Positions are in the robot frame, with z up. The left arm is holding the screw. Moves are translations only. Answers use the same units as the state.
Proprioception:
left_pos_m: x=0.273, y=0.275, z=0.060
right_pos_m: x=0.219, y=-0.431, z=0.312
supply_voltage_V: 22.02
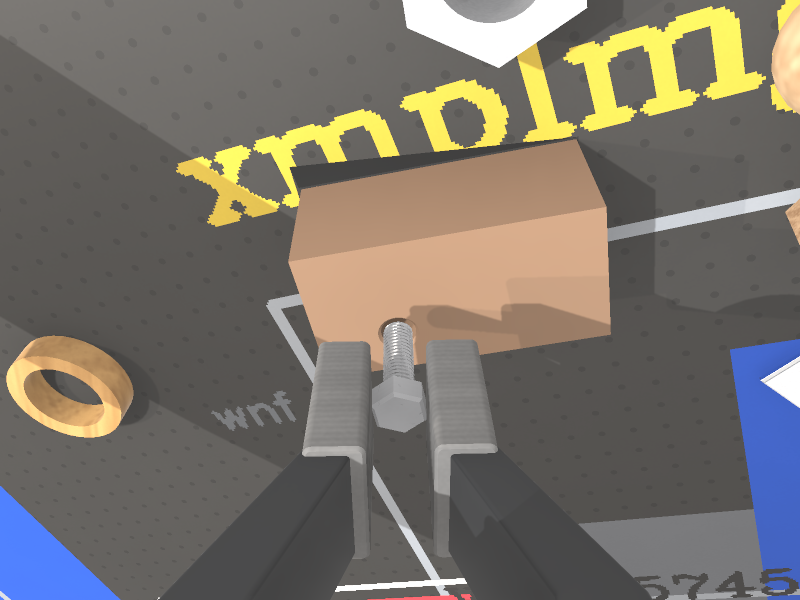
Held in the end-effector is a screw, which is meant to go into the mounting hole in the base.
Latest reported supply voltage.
22.02 V
